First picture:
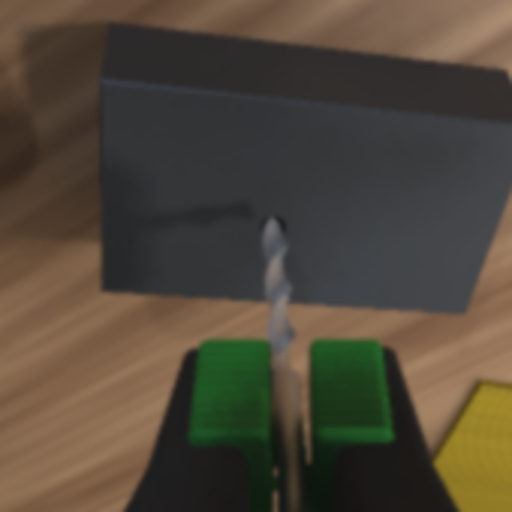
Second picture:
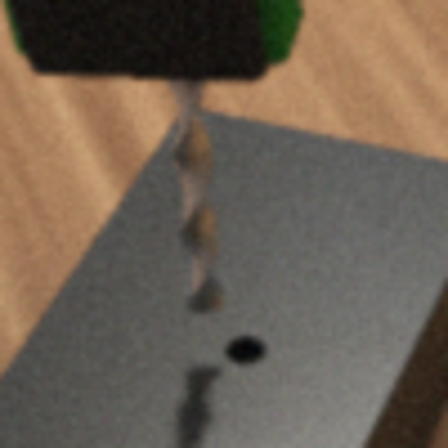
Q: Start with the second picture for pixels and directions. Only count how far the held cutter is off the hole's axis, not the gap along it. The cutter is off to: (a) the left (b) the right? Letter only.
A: a
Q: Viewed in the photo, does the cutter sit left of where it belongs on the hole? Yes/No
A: Yes
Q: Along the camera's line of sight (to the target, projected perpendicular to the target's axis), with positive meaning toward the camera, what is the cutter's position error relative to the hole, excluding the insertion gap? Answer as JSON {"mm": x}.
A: {"mm": -0.9}
